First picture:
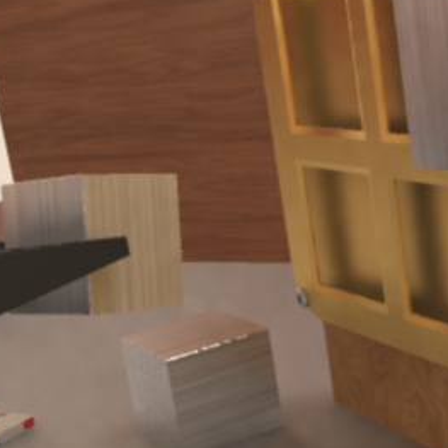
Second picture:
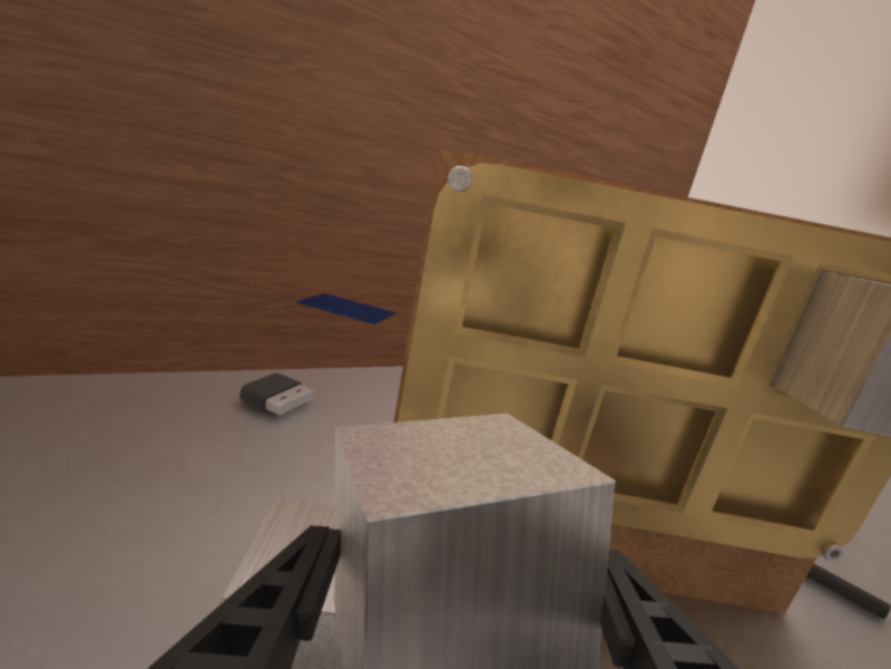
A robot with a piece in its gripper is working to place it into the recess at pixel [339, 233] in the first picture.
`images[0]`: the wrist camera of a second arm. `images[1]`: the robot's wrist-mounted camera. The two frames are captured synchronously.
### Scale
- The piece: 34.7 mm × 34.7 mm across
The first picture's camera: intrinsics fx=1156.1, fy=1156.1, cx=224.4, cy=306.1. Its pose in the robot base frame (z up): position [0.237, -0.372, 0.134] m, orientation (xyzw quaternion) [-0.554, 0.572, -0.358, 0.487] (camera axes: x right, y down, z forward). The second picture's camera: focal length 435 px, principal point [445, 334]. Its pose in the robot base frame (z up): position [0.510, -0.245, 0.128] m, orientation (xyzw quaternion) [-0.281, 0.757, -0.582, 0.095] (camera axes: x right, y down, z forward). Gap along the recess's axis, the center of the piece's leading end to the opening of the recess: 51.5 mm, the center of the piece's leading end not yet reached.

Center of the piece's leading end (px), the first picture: [137, 242]
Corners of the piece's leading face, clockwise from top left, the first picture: [93, 183], [176, 174], [184, 305], [101, 305]
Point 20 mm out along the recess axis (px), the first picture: [277, 250]
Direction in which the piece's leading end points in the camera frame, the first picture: [0.70, -0.08, 0.71]
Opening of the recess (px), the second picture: [499, 425]
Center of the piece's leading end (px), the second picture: [424, 504]
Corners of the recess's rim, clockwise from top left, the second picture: [454, 363], [569, 384], [540, 482], [433, 462]
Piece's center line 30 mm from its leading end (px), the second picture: [491, 614]
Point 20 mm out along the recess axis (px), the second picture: [505, 462]
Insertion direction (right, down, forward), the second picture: [0.04, -0.30, 0.95]
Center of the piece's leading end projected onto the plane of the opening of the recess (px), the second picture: [437, 392]
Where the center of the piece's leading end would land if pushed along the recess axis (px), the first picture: [299, 200]
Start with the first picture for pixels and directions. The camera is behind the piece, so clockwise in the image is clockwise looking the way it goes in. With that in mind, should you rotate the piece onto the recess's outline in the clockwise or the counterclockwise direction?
Rotate it in the clockwise direction.
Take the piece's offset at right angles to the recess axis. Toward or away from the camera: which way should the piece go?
Toward the camera
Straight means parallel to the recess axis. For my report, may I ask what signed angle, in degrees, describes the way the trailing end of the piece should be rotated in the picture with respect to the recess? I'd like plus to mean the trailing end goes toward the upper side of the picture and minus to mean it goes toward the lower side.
-8°
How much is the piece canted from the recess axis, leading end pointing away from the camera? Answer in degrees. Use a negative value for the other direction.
23
